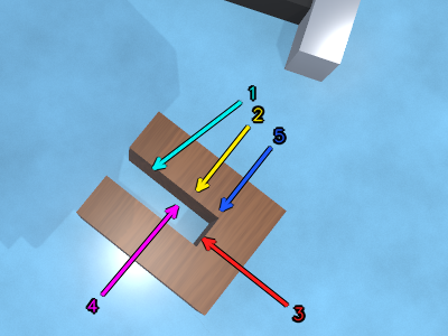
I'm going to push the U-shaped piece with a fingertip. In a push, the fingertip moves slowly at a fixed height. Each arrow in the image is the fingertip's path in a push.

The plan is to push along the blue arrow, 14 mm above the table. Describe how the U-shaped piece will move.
It slides, and turns clockwise by about 15° (seen from above).

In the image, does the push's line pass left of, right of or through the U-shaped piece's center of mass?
Right of it

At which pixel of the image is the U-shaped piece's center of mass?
[182, 218]

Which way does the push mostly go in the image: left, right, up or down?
down

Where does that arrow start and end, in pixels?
From [270, 148] to [222, 209]
